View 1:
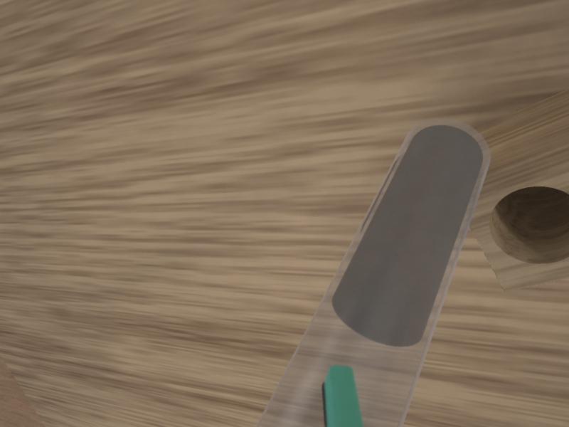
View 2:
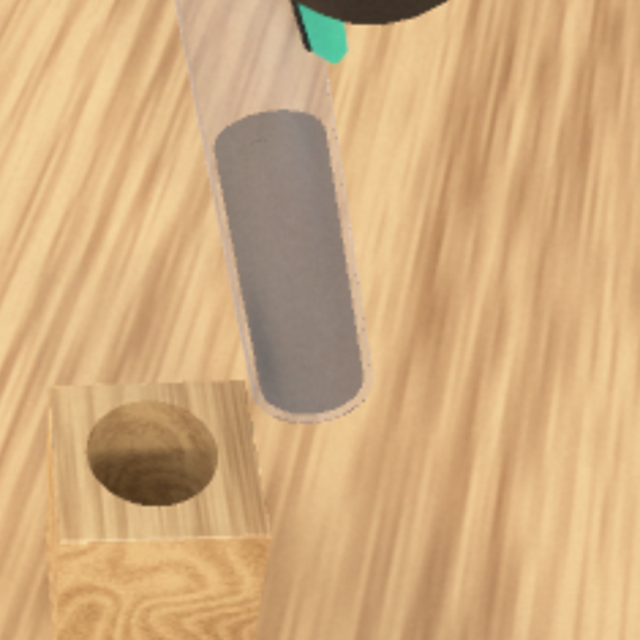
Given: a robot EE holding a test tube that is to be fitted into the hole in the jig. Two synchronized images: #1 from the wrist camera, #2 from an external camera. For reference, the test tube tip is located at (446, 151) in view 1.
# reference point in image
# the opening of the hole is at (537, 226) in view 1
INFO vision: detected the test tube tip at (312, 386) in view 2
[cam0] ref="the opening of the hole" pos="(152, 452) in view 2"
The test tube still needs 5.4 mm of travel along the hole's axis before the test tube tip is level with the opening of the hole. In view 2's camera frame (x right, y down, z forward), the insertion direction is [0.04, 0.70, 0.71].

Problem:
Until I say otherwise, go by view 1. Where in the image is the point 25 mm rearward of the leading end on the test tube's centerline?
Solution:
(425, 200)
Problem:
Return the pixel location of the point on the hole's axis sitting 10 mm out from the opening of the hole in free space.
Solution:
(536, 241)
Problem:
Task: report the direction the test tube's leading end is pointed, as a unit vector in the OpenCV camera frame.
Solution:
[0.45, -0.68, 0.57]
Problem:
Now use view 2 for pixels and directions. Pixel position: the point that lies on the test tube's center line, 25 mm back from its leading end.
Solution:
(298, 303)
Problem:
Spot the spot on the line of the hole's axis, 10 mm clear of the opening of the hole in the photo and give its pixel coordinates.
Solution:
(154, 426)
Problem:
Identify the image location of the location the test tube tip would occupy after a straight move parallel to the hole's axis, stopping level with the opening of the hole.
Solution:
(309, 400)
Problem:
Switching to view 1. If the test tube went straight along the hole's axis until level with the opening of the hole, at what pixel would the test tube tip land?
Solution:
(448, 146)
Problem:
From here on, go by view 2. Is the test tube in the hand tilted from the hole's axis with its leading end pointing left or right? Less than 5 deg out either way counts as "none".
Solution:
right
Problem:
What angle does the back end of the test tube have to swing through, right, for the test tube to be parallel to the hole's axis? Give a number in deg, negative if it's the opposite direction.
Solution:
15
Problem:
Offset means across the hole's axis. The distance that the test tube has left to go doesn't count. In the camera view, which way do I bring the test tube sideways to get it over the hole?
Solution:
To the left
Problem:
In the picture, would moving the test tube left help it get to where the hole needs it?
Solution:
Yes
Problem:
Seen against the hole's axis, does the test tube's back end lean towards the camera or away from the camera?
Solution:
away
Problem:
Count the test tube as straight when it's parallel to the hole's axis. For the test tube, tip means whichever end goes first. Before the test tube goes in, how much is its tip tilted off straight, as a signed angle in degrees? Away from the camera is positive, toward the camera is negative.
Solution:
-9°
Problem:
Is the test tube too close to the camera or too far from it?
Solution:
Too far
